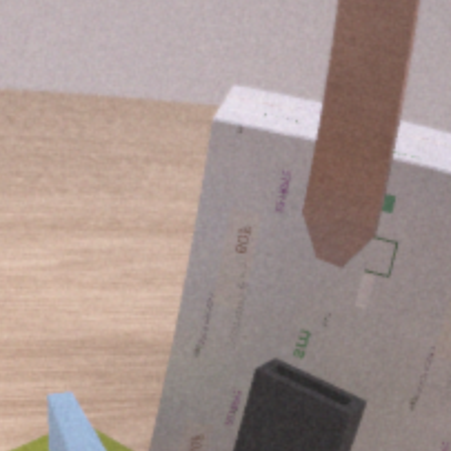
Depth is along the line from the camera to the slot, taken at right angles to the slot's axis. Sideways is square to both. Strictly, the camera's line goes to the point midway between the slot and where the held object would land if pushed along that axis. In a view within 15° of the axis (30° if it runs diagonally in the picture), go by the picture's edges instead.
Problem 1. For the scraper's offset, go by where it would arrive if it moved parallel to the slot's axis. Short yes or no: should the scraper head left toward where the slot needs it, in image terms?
No
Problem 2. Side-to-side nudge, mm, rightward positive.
2.6 mm
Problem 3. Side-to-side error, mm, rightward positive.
-2.6 mm
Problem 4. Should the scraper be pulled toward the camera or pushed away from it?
pulled
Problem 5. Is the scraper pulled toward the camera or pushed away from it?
pushed
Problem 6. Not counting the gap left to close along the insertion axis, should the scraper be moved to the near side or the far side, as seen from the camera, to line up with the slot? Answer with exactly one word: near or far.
near
